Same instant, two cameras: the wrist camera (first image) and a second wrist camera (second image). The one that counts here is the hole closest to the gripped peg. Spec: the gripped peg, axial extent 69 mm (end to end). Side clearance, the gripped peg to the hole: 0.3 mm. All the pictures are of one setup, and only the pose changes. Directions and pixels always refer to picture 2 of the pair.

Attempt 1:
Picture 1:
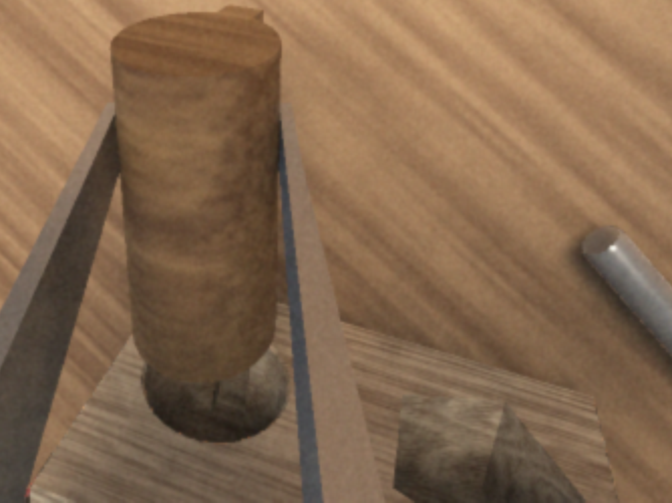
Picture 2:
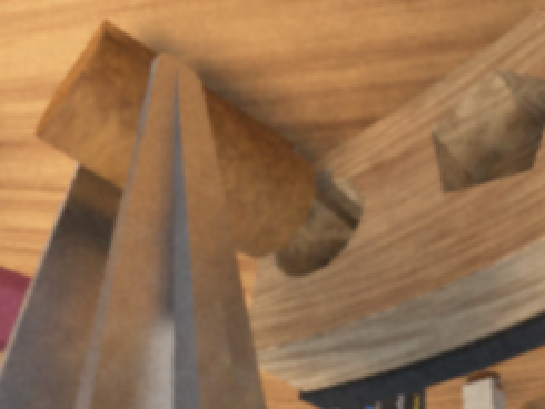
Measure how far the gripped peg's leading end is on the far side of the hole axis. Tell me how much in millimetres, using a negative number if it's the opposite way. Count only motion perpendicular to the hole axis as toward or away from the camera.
+3
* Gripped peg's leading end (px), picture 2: [275, 207]
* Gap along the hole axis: 14 mm

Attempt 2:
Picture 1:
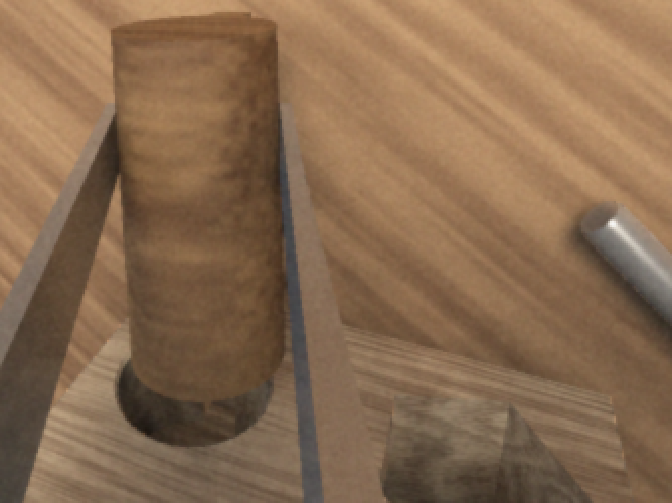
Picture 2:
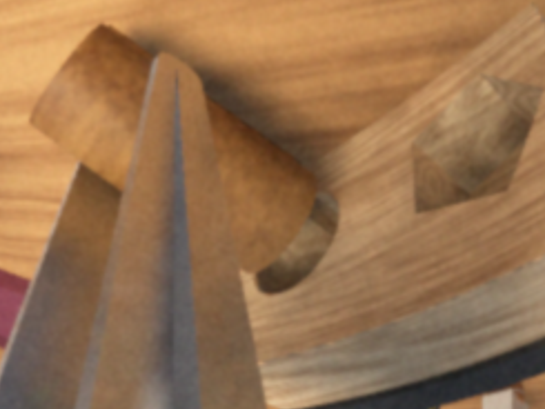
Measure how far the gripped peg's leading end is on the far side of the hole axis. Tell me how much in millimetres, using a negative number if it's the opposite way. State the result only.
-3
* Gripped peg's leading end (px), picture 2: [277, 222]
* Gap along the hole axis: 10 mm

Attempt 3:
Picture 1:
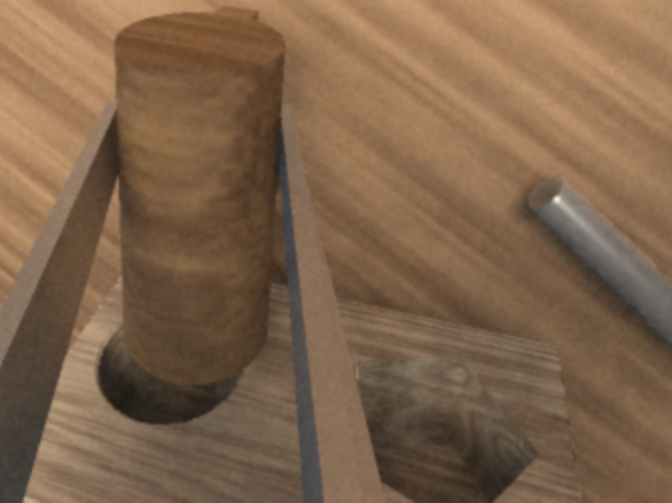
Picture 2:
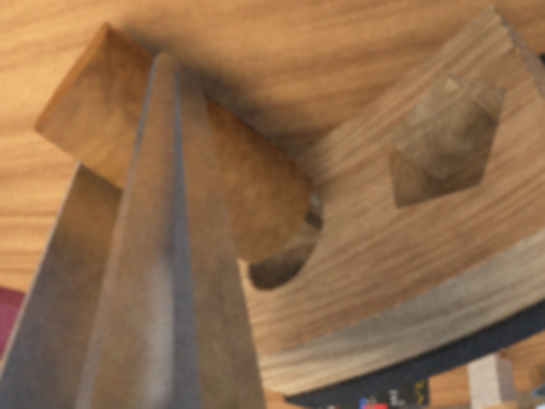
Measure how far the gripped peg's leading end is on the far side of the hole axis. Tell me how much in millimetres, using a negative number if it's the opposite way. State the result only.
-3
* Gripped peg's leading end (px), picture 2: [271, 212]
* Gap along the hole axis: 10 mm

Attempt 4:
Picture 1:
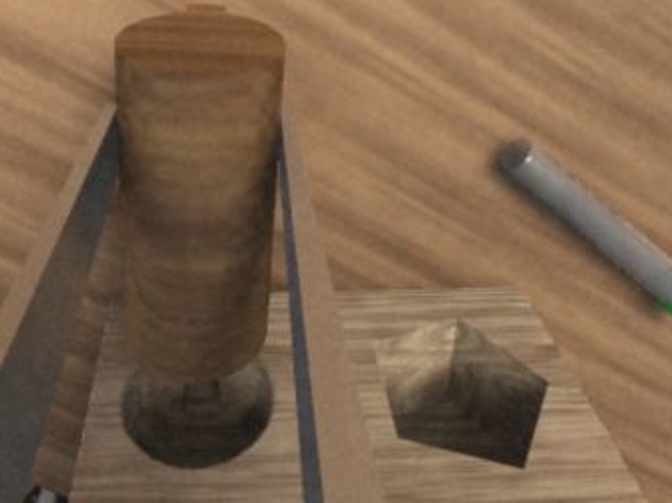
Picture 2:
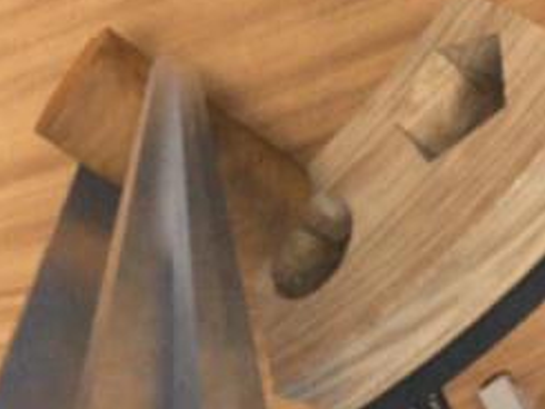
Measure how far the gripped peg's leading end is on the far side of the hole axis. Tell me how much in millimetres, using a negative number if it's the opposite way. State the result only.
+7
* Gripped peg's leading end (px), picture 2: [270, 211]
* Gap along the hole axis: 12 mm
